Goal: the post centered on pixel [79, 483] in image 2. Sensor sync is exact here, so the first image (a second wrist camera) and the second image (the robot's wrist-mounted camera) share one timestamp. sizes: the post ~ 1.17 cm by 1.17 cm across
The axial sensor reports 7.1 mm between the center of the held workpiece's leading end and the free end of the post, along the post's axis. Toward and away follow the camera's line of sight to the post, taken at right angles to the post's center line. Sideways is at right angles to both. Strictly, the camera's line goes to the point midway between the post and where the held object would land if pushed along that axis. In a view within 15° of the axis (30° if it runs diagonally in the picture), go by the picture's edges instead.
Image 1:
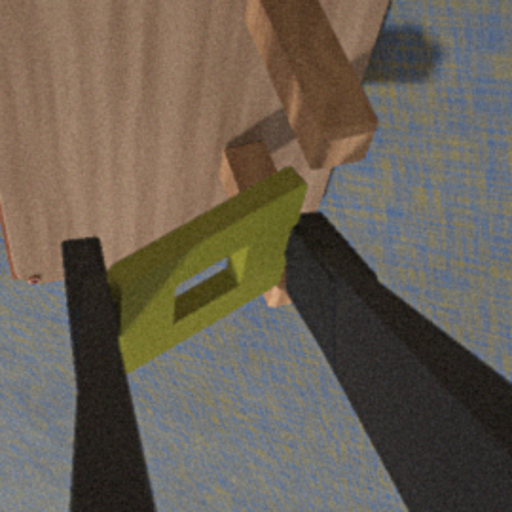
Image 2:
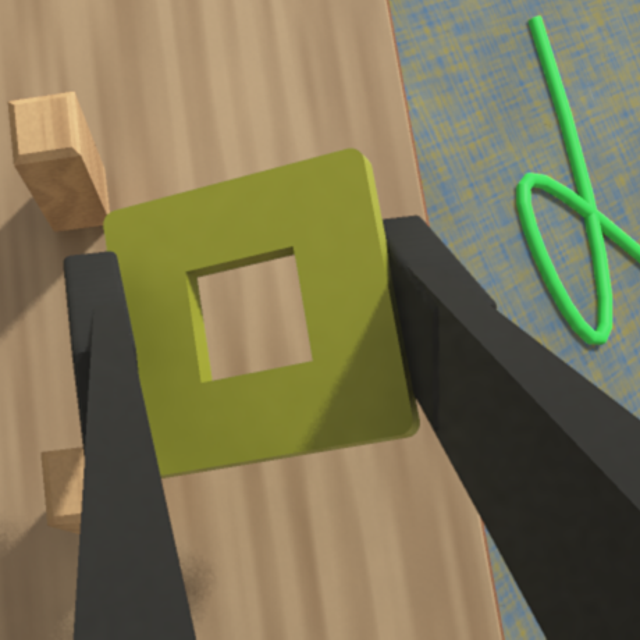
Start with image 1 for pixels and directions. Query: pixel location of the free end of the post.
(346, 151)

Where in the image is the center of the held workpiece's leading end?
(195, 267)

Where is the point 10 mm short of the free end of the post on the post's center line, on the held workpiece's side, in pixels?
(365, 192)

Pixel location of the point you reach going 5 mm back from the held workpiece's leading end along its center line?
(209, 285)

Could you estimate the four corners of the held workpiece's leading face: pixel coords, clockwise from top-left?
(105, 266), (293, 161), (265, 267), (110, 359)

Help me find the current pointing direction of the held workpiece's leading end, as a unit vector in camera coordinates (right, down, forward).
[-0.52, -0.73, 0.45]

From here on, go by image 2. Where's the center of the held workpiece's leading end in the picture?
(258, 320)

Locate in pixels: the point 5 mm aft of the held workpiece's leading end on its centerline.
(247, 315)

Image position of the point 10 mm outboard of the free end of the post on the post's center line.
(69, 478)

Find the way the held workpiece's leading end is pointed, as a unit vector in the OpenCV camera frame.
[0.45, 0.19, 0.87]

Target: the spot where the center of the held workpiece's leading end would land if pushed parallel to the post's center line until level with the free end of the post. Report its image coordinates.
(258, 328)

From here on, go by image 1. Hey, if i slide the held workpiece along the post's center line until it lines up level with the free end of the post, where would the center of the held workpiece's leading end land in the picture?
(185, 239)

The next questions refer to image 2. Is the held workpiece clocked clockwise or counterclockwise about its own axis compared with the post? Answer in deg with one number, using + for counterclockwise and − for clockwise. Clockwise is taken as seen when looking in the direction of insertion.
1

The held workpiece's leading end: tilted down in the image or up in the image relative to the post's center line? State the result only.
up

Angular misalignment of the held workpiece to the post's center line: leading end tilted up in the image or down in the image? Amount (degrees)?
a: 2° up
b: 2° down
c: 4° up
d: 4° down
a

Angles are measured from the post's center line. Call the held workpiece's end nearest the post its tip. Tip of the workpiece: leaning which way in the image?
Right

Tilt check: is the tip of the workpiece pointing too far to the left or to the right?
right

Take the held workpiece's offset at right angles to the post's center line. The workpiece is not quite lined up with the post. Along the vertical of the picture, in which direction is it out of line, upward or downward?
Upward

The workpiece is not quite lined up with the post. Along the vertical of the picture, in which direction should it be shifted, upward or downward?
Downward

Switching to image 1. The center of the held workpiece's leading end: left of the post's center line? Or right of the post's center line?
left

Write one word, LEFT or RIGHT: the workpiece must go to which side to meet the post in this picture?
RIGHT

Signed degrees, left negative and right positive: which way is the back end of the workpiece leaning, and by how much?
+17°

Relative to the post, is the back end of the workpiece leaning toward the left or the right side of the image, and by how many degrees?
Toward the right side, 17 degrees
